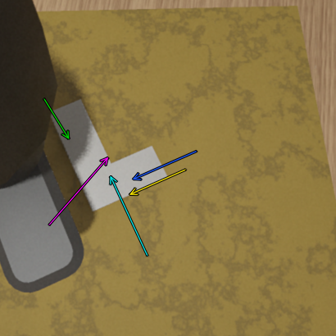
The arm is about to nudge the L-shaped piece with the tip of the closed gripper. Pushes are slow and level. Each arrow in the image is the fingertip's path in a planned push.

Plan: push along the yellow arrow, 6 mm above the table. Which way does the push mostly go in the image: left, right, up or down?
left

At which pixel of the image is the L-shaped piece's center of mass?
(101, 159)

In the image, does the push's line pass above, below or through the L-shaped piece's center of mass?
Below it

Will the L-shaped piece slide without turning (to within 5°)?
No.
